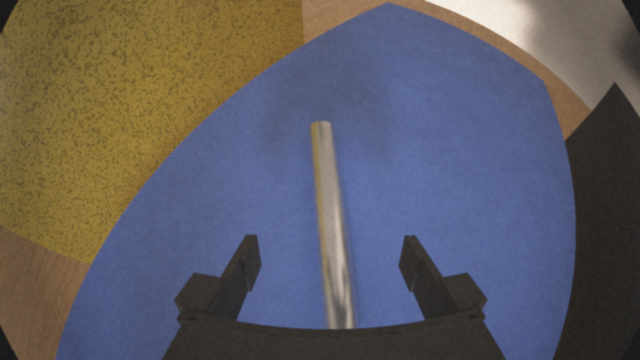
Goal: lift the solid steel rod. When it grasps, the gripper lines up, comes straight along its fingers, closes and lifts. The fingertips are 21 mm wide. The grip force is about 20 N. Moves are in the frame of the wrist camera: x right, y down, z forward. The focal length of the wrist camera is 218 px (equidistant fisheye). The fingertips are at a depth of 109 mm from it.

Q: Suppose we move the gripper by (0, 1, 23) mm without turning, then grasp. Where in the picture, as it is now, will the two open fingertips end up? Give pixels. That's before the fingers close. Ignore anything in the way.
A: (269, 241) and (389, 241)

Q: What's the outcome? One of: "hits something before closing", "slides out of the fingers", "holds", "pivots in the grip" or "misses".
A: slides out of the fingers

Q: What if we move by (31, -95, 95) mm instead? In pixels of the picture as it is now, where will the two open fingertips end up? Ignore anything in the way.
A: (318, 120) and (395, 123)

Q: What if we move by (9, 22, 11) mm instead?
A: (281, 279) and (404, 277)

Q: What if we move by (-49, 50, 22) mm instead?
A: (211, 298) and (312, 310)

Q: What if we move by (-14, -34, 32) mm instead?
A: (250, 186) and (365, 187)

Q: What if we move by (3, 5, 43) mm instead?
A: (279, 239) and (383, 239)

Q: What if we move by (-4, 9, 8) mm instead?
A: (258, 260) and (389, 262)
